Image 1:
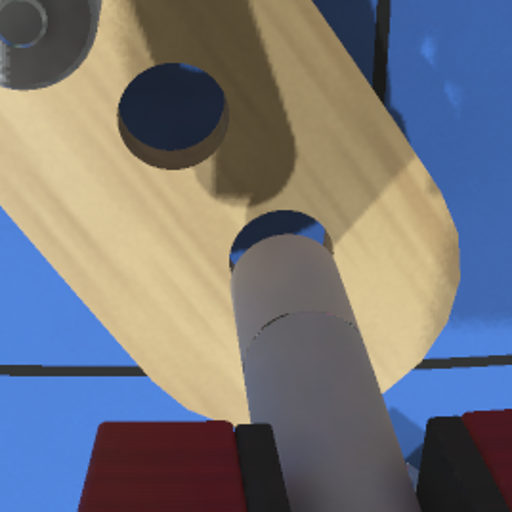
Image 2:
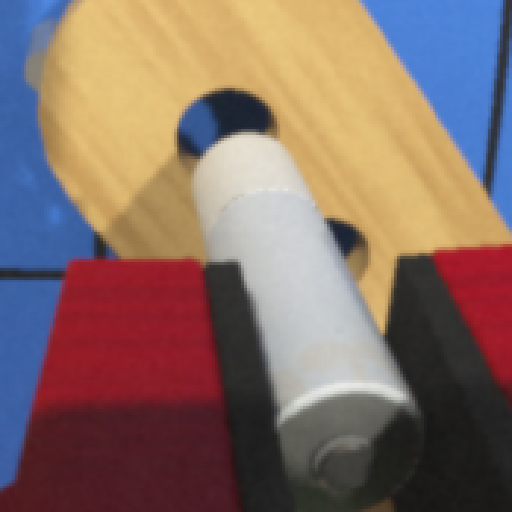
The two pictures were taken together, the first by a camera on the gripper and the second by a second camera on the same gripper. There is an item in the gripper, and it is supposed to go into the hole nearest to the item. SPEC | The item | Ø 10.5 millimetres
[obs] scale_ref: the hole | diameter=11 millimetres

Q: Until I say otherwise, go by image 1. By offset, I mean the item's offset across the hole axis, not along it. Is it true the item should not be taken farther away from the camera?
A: No
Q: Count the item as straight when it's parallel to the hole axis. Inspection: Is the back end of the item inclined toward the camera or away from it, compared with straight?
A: The back end is inclined 3° away from the camera.
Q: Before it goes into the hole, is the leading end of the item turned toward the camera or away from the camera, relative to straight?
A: toward
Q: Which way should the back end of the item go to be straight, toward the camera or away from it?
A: Toward the camera, by 3°.
